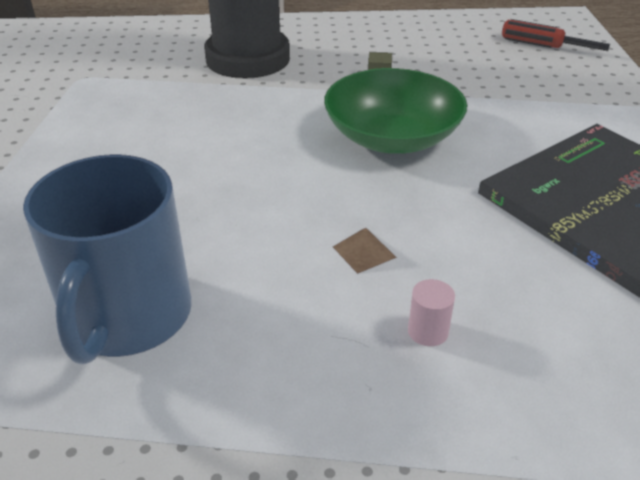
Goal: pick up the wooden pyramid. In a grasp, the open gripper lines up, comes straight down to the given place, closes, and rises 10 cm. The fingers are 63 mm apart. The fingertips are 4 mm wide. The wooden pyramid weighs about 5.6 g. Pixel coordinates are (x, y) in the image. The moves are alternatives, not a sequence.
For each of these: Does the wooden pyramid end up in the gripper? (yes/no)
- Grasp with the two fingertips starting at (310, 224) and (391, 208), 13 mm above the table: no
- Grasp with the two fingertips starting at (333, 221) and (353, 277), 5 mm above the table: no
